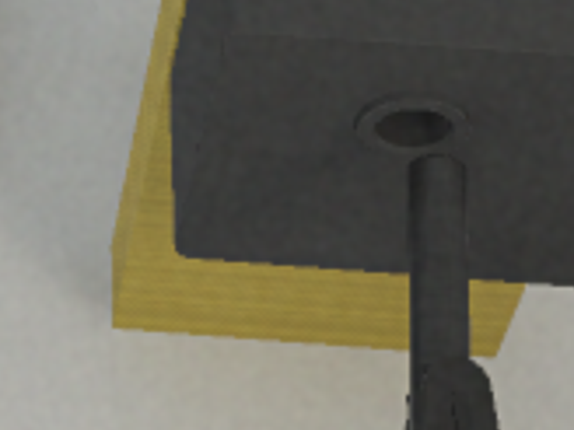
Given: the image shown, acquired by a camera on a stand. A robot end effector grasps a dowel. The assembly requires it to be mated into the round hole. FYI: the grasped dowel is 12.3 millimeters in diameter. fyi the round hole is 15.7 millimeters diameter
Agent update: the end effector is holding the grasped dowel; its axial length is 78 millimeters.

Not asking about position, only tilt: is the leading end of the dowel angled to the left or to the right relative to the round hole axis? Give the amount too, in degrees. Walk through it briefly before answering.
Leading end at (437,166)
30 mm back along its center line: (439,293)
If it were straight, that would be at (450,288)
The difference has a component of 11.5 px to the left
At about 4.92 px/mm, that's 11.5 / 4.92 = 2.3 mm
Its back end leans asin(2.3 / 30) = 4° that way, so its leading end points to the right
So: right, 4 degrees
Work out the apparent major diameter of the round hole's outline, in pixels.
73 px
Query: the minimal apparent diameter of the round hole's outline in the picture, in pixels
39 px
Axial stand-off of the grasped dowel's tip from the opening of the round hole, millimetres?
10.8 mm
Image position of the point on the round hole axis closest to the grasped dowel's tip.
(417,173)
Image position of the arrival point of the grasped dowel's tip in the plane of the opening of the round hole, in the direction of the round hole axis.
(432,124)
